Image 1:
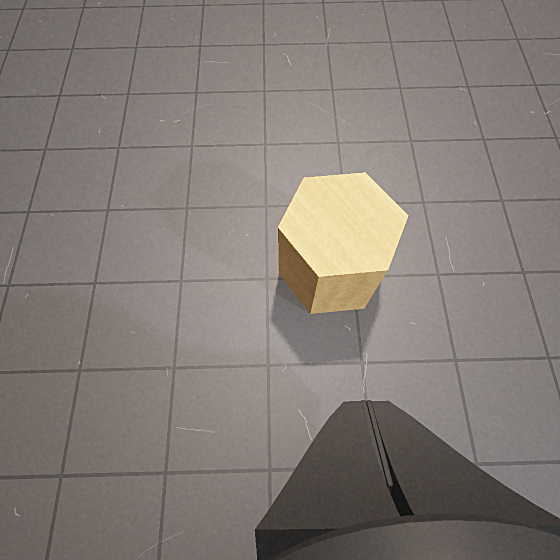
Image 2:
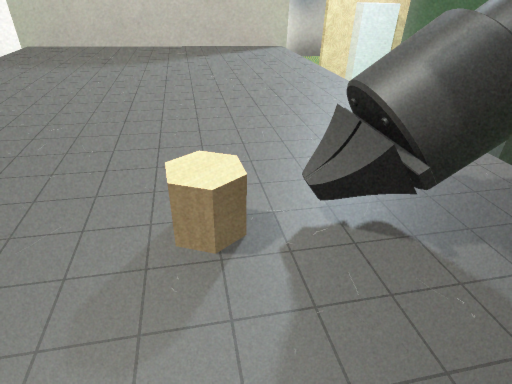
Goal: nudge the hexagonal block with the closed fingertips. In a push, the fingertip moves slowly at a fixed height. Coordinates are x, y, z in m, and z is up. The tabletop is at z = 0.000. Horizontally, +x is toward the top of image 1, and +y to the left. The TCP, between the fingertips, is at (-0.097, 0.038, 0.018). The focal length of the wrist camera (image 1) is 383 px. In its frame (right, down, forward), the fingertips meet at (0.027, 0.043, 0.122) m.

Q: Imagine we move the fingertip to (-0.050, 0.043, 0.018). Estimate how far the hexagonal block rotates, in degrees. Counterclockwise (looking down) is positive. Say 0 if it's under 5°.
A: 0
